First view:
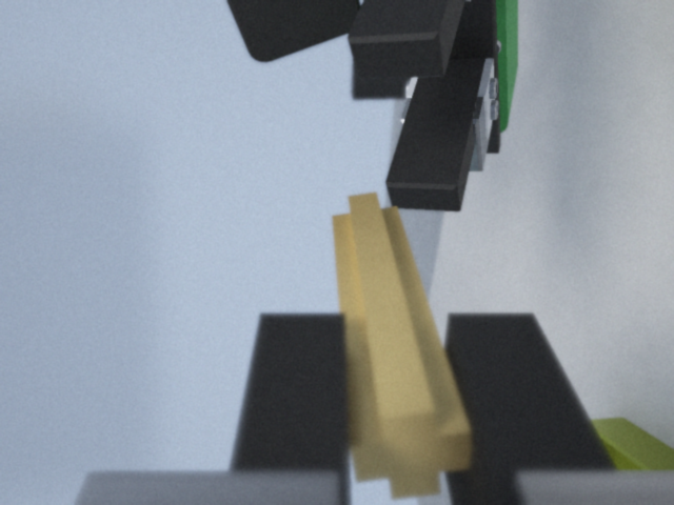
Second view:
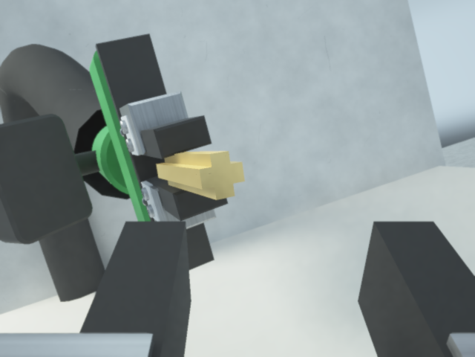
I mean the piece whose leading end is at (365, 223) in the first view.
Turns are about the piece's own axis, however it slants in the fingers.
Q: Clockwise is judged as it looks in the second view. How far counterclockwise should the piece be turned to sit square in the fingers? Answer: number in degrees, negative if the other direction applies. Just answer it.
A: 8

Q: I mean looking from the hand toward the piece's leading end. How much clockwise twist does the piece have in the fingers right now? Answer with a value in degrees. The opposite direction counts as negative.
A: -8

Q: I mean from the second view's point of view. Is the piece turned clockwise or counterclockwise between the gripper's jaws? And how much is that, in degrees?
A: clockwise, 8 degrees
